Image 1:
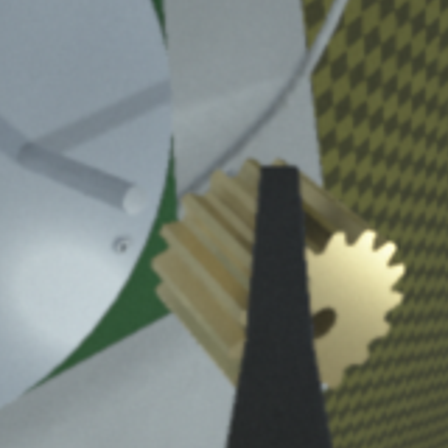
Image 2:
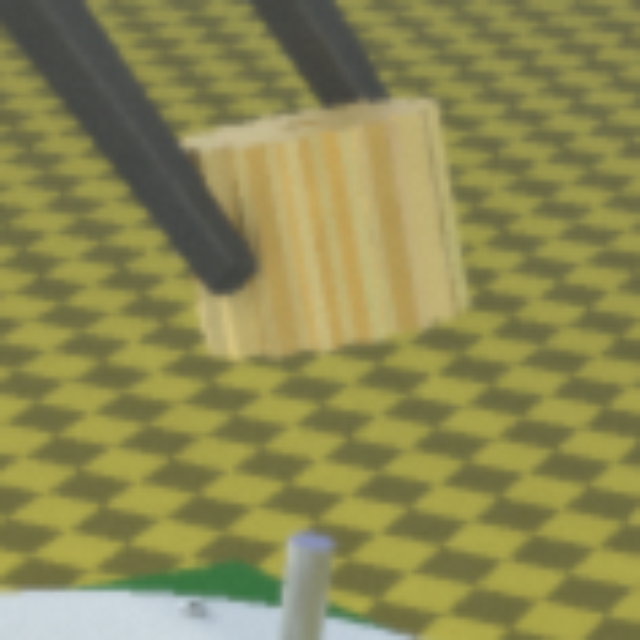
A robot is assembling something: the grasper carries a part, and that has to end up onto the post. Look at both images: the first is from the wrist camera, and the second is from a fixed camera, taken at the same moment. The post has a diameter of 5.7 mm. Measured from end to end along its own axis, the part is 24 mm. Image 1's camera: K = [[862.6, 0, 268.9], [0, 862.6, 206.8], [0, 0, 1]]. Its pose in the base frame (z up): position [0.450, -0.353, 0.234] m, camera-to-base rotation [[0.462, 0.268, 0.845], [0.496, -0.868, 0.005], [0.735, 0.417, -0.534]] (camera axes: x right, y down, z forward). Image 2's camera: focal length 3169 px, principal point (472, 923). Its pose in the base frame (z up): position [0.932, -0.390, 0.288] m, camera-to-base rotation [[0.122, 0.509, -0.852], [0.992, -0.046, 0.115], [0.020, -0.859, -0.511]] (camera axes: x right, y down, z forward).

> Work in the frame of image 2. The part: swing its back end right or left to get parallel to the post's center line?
right
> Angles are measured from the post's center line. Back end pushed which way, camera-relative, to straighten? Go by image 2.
Toward the camera.
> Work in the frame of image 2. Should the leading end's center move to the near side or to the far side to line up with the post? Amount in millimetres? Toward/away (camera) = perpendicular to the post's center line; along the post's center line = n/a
0.0 mm
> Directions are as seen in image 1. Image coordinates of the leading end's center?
(238, 242)
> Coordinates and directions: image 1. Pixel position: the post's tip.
(135, 199)
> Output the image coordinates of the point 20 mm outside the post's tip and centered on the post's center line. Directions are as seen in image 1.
(210, 230)
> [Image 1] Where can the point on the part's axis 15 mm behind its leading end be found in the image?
(288, 291)
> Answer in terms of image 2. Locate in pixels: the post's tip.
(311, 541)
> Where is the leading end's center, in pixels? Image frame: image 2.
(337, 326)
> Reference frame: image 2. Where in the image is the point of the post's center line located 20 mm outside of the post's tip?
(330, 381)
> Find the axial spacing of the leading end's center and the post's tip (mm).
26.7 mm
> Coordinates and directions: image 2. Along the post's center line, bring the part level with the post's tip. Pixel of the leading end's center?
(311, 541)
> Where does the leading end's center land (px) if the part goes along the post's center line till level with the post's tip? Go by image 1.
(135, 199)
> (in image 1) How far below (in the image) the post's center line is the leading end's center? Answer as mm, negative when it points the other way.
0.0
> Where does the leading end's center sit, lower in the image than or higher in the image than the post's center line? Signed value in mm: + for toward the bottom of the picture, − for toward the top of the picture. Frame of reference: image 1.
0.0
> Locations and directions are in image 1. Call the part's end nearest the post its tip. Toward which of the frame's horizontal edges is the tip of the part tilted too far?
Toward the top edge
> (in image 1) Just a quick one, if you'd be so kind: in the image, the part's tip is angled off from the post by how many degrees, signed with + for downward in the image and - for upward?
-16°
